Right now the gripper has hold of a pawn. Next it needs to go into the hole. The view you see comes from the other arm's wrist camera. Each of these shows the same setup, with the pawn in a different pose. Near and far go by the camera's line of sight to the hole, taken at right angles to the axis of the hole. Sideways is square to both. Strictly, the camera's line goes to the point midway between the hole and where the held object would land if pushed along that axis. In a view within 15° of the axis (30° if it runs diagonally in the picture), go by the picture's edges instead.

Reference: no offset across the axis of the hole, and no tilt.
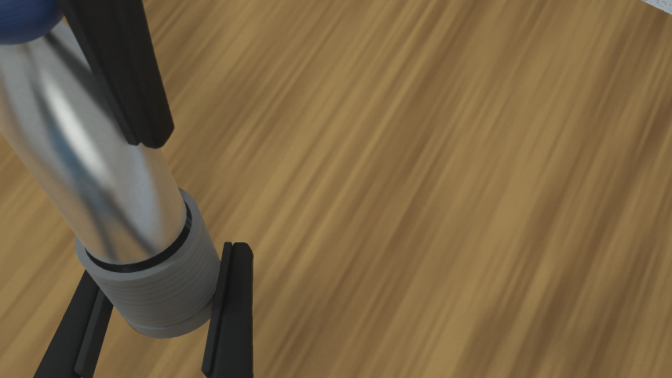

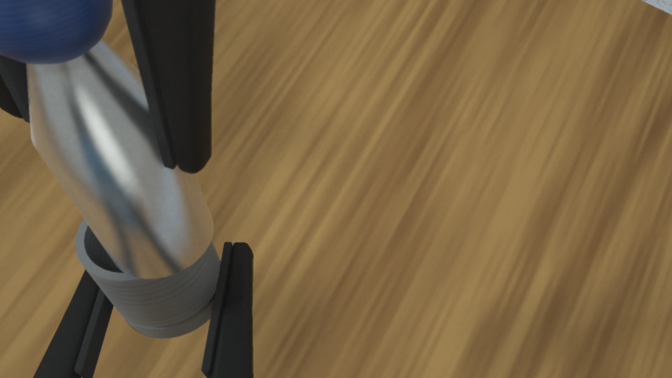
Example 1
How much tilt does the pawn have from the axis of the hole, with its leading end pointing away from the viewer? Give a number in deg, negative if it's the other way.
0

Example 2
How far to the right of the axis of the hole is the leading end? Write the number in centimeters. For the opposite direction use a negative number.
0.30

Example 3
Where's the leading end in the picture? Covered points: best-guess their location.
(163, 236)

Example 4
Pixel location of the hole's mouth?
(138, 228)

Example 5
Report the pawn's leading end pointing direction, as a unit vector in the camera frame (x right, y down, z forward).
[0.01, 0.61, 0.79]

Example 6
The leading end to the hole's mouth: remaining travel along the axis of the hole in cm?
0.03 cm

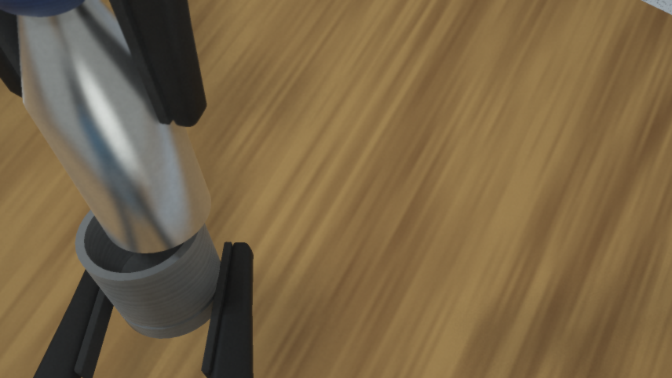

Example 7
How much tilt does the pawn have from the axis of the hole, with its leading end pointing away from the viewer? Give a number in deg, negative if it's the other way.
-1

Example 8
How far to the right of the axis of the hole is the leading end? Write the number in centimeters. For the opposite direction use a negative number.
0.44

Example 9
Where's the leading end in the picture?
(159, 211)

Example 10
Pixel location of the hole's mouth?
(138, 228)

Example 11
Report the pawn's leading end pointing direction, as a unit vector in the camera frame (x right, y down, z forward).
[0.01, 0.62, 0.78]

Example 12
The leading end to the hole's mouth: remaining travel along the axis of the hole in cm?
0.50 cm

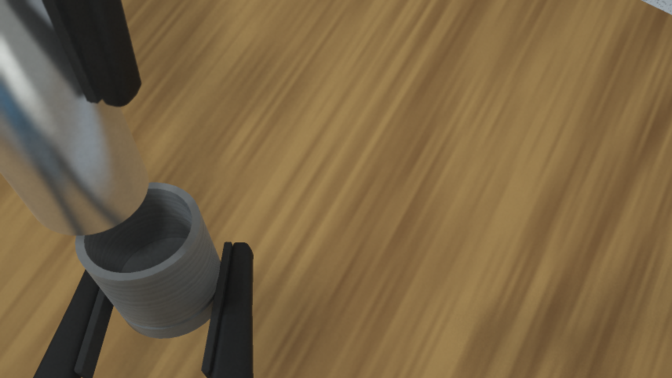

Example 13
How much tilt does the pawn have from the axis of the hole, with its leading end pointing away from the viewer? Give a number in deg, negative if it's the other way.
7

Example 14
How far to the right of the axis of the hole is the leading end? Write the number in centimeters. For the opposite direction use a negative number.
-0.34

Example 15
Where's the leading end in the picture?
(91, 189)

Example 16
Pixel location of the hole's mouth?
(138, 228)

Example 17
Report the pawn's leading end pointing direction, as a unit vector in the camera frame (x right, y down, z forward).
[-0.08, 0.54, 0.83]

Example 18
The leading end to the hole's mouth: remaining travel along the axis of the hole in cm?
1.22 cm

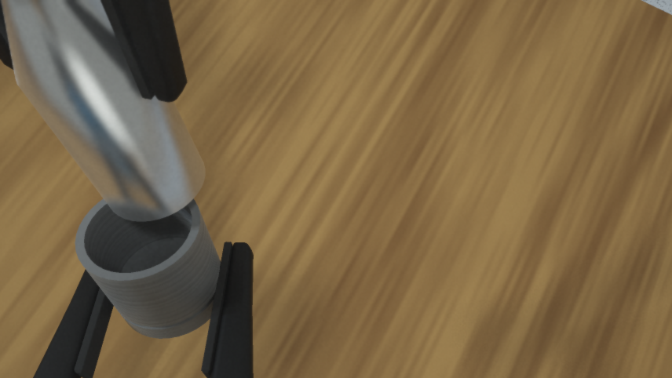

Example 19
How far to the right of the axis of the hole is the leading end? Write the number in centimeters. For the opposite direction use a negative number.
0.65

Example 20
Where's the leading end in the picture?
(157, 183)

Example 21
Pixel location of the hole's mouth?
(138, 228)

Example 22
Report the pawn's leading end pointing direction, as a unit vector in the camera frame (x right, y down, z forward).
[0.08, 0.60, 0.80]

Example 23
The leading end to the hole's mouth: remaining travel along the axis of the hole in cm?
0.40 cm

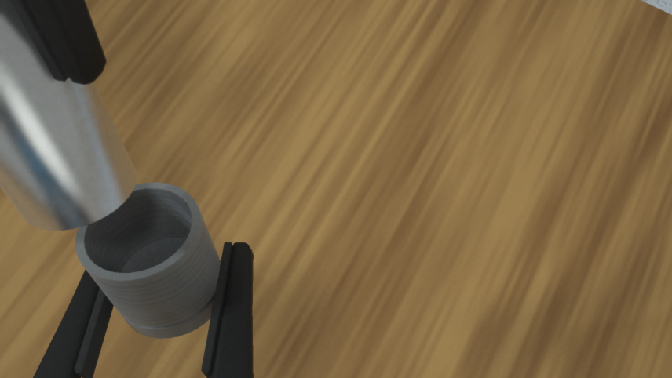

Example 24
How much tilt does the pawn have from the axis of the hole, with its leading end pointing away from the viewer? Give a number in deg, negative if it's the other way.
-6

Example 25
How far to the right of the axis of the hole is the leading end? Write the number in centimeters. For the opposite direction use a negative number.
-0.49

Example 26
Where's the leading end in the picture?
(80, 191)

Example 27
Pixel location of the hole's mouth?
(138, 228)

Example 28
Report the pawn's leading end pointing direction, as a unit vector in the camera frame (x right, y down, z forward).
[0.04, 0.69, 0.72]

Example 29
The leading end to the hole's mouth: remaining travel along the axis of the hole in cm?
1.26 cm

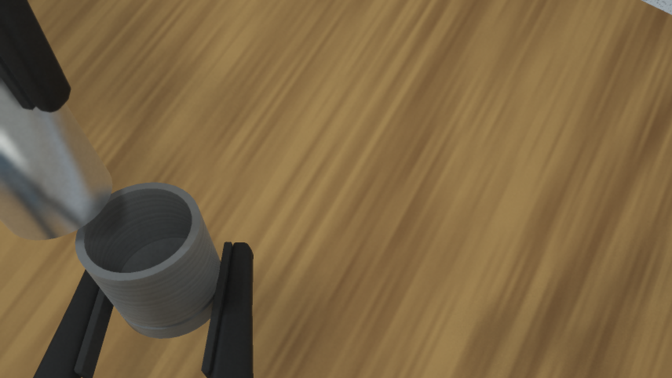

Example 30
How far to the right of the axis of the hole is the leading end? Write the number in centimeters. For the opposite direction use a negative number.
-0.84

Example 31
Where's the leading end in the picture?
(60, 198)

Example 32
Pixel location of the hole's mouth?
(138, 228)

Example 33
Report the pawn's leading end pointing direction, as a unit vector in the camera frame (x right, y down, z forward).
[0.04, 0.61, 0.79]

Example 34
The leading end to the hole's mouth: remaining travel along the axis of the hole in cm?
0.70 cm

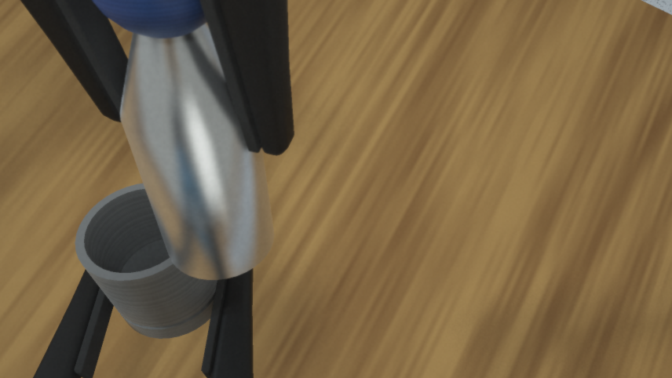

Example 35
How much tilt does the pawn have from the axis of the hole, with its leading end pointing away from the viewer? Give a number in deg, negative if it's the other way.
-4

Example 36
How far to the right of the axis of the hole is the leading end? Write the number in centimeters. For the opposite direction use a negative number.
1.20

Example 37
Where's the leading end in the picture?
(222, 240)

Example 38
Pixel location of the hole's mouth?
(138, 228)

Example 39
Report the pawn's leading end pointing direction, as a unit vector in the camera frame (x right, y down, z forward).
[-0.04, 0.70, 0.72]

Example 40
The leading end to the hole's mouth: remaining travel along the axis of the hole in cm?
0.17 cm
